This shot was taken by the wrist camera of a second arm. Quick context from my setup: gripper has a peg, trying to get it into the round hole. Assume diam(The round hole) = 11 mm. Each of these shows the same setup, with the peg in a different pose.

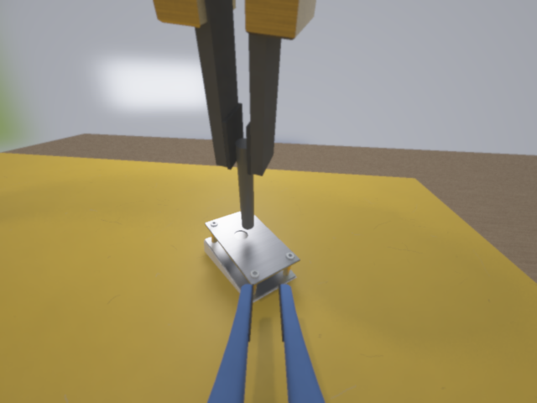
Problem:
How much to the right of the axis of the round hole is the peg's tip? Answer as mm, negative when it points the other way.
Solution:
4.4

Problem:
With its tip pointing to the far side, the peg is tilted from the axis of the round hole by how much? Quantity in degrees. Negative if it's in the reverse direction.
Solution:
14

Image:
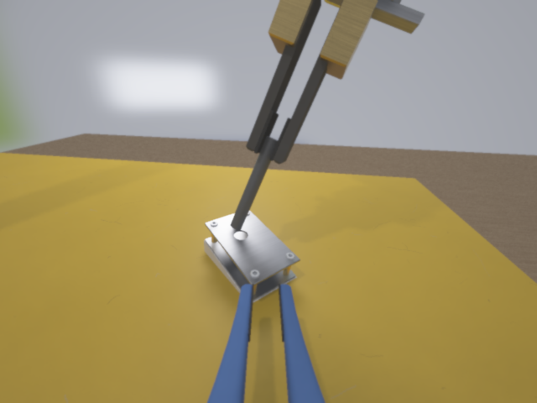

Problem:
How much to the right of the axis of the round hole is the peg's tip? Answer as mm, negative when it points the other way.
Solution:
-4.6

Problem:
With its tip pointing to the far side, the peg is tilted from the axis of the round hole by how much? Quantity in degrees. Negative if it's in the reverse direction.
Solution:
-14

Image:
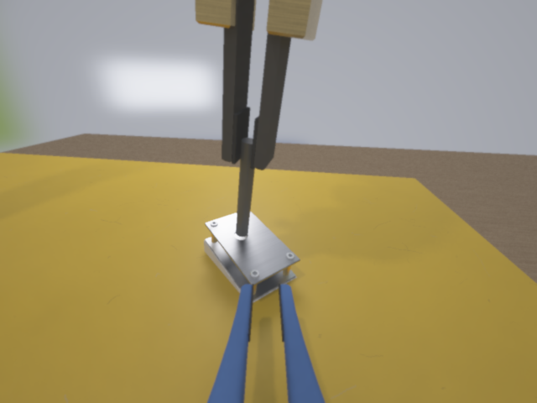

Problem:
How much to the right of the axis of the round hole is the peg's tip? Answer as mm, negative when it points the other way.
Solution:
0.4

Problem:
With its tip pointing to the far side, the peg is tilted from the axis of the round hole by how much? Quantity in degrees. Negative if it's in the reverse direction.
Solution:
0

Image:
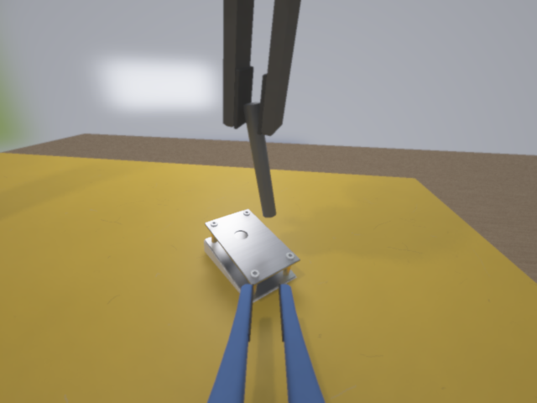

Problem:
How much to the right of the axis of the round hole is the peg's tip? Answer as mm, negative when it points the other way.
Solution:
18.9

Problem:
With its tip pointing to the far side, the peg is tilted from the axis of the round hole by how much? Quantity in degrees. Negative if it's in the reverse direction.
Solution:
-5
